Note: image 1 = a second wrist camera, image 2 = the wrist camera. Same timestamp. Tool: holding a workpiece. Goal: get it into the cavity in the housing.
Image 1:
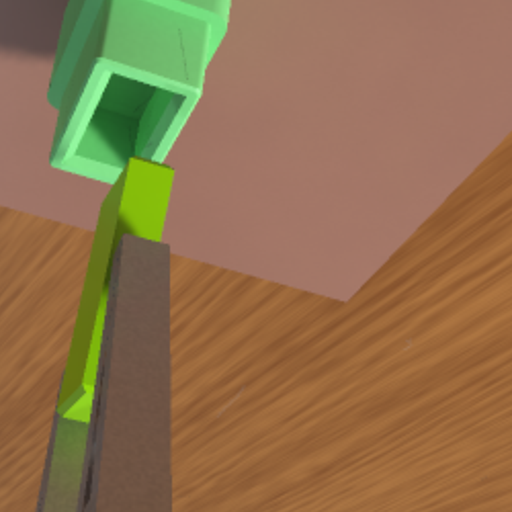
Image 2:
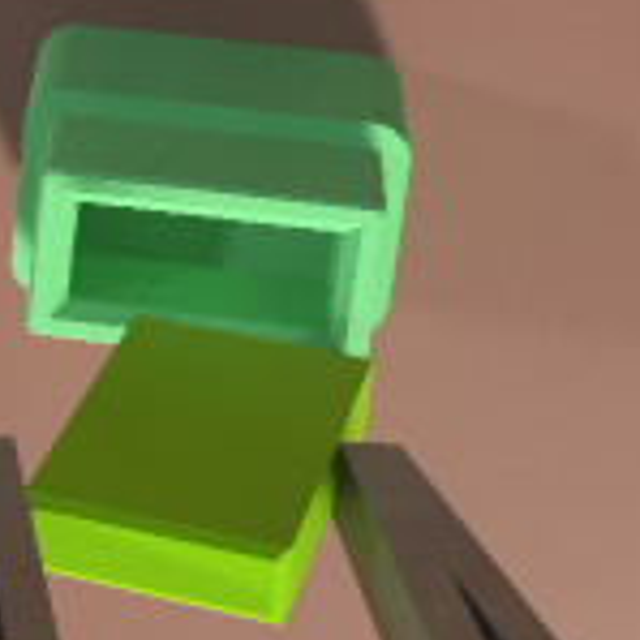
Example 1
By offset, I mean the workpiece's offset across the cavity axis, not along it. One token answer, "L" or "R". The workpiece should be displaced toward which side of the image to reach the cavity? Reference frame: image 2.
L
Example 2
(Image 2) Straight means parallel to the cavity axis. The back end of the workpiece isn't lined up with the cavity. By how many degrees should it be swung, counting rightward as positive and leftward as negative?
+12°
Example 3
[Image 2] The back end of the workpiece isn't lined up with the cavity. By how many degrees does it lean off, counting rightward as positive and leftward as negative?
-12°
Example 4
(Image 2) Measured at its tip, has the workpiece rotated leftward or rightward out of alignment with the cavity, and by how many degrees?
Rightward, 12°
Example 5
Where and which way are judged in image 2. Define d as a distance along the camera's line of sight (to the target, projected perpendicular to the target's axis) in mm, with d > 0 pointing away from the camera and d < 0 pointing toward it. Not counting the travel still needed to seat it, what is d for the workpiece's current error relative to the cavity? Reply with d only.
3
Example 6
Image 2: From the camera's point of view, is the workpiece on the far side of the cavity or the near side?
The far side
